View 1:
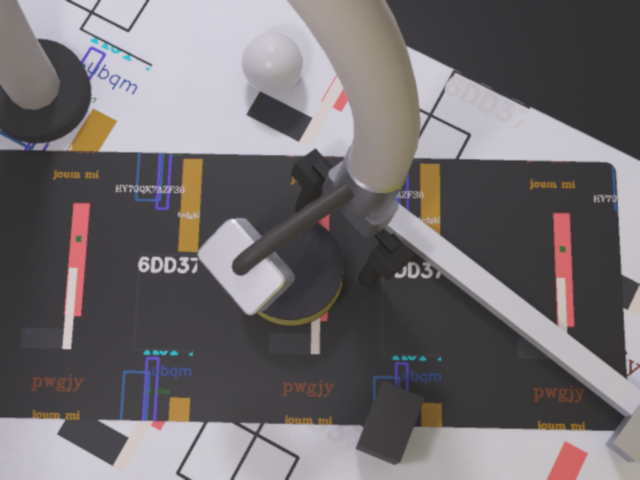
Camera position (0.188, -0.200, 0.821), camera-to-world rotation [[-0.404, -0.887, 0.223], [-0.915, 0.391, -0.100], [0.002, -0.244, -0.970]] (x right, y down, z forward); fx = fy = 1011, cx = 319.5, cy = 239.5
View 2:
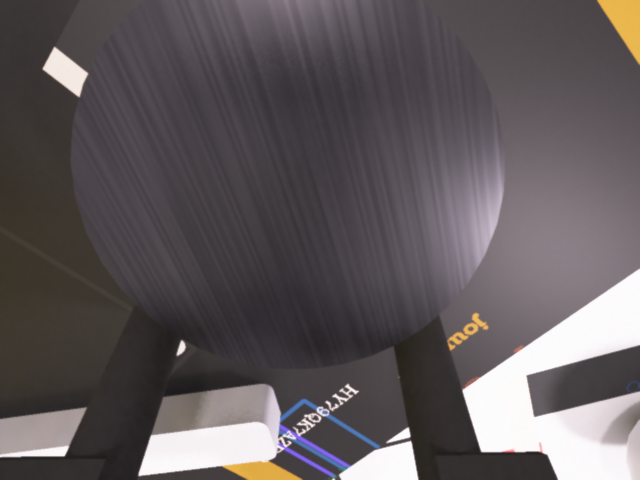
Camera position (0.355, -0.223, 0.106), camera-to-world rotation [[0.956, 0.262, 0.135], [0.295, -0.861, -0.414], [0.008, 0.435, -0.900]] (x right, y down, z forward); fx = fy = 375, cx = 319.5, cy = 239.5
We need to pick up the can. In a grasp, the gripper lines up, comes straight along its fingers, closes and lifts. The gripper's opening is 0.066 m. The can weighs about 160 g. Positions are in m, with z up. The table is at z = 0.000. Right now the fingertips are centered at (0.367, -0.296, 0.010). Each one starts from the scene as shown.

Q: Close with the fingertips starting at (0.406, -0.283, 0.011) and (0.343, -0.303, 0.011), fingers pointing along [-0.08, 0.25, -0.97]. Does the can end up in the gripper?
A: No

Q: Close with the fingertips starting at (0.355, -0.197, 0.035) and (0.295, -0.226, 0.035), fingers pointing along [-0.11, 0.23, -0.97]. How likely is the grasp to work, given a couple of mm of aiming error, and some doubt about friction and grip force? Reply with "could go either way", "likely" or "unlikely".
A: unlikely

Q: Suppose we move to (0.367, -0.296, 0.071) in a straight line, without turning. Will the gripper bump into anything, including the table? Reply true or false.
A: false

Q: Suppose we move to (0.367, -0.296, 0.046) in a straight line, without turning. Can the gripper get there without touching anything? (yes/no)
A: yes

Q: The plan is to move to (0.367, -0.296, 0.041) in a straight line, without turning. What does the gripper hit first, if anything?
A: Nothing
